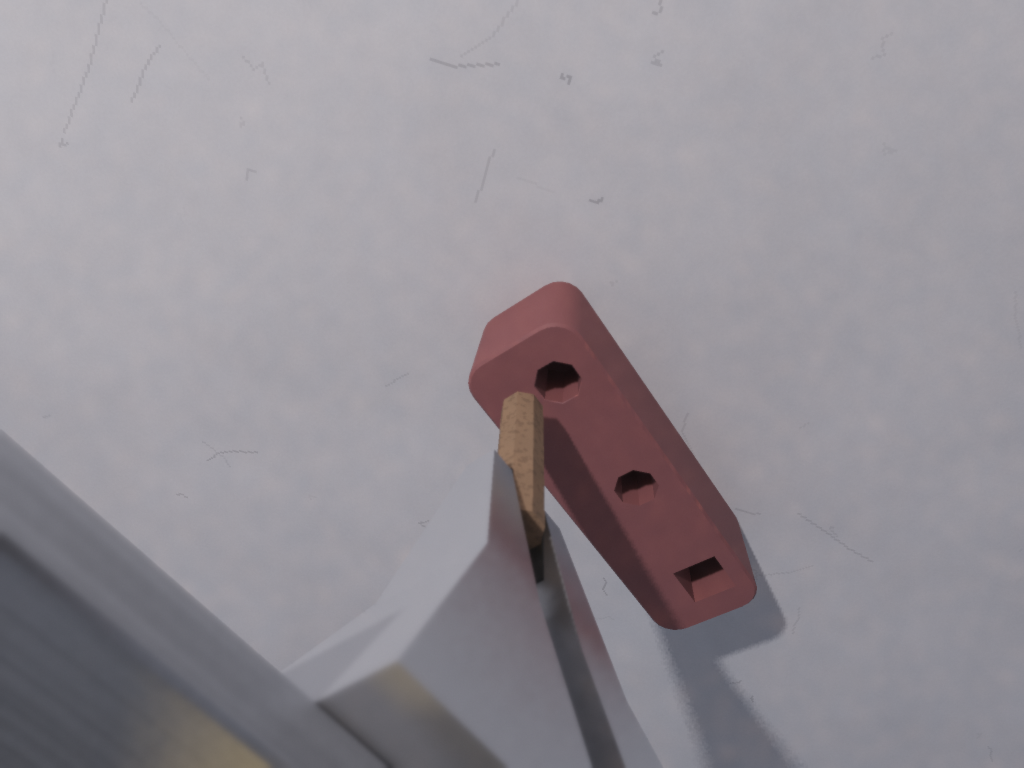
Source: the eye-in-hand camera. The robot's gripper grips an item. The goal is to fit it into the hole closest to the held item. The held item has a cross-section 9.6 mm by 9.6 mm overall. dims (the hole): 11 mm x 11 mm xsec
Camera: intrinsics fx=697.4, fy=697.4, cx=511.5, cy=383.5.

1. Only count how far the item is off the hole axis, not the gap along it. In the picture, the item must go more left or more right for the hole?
More right
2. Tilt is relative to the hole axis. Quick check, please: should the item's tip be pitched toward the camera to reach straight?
Yes
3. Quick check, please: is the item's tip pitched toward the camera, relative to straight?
No
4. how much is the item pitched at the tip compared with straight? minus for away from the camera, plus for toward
-3°
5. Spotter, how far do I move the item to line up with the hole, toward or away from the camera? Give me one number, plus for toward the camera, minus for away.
+3.8 mm
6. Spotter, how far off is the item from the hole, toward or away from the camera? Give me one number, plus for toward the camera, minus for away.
-3.8 mm
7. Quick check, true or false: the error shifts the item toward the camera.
False
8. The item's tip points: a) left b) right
a
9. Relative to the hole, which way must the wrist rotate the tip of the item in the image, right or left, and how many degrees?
Right, 3 degrees
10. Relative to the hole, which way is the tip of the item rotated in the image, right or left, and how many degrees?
Left, 3 degrees
